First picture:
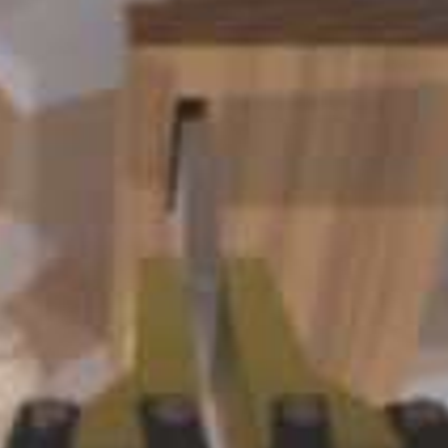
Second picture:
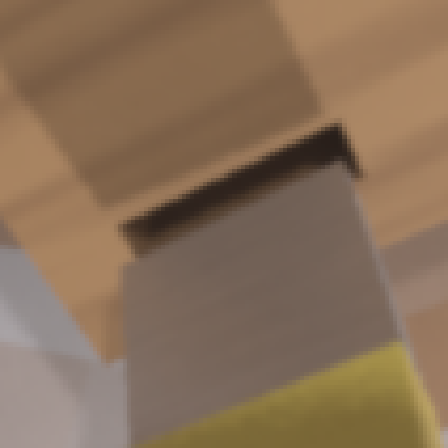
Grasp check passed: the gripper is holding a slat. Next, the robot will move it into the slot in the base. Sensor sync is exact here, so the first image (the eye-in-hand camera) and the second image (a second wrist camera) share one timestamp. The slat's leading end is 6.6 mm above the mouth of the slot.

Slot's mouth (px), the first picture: [188, 156]
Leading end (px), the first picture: [192, 175]
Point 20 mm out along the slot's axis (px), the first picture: [201, 218]
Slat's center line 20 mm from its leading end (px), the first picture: [194, 244]
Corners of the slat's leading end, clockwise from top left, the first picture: [183, 118], [213, 120], [201, 228], [172, 226]
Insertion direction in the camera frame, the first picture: [0.01, -0.58, 0.81]
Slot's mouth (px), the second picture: [237, 202]
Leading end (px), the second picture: [239, 234]
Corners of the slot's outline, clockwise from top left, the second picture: [116, 226], [339, 121], [363, 176], [146, 274]
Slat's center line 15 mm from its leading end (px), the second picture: [256, 328]
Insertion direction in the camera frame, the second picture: [0.00, -0.67, 0.74]
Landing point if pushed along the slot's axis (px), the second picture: [237, 202]
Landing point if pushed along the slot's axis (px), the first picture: [188, 156]

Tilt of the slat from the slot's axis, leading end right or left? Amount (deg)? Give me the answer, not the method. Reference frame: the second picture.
4 deg left

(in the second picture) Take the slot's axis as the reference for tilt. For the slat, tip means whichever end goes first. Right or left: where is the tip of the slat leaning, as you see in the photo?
left

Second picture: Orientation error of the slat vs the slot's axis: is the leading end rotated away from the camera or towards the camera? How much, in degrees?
4 deg towards

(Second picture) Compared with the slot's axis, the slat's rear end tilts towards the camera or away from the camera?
Away
